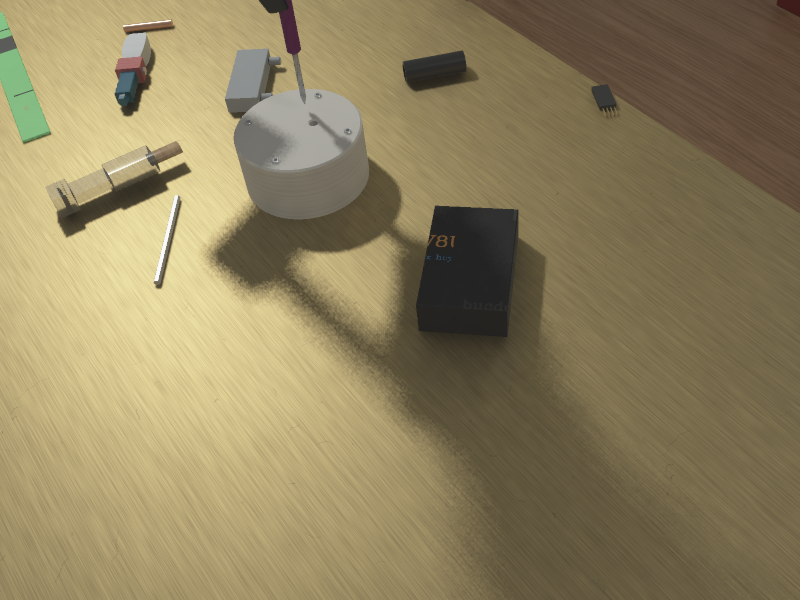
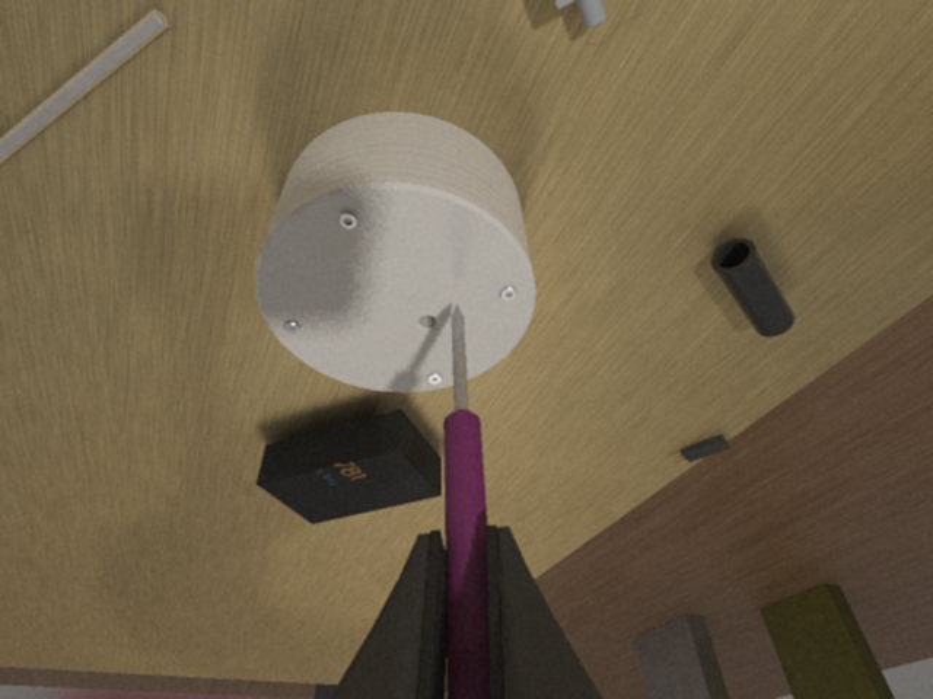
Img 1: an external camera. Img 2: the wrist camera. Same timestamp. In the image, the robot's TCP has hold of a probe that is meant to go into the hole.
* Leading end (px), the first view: (304, 104)
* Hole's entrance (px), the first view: (313, 122)
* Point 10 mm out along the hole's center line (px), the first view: (310, 109)
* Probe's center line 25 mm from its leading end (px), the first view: (298, 70)
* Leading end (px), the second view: (457, 304)
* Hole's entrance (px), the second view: (428, 323)
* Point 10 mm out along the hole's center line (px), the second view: (427, 348)
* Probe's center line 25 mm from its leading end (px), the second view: (460, 372)
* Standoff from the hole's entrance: 4 mm
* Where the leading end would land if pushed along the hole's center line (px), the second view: (456, 294)
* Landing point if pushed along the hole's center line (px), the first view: (305, 109)
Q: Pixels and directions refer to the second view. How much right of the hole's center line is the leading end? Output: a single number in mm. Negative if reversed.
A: 8
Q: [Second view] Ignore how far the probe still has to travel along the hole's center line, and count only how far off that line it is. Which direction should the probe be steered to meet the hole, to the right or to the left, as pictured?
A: It should be steered to the left.
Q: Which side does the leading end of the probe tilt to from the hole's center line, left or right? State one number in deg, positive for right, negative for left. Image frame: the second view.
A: -0.3
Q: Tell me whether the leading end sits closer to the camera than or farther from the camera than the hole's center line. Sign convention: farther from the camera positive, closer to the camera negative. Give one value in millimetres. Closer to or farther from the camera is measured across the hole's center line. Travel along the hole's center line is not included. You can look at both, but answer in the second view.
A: -12
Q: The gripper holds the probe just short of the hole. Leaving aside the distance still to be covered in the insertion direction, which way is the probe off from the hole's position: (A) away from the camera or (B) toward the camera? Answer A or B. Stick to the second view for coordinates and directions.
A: B
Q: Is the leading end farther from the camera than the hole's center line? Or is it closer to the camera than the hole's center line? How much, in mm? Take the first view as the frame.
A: 14 mm farther
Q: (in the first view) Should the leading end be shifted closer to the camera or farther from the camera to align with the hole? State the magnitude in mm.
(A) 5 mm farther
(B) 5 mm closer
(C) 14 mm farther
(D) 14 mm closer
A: D
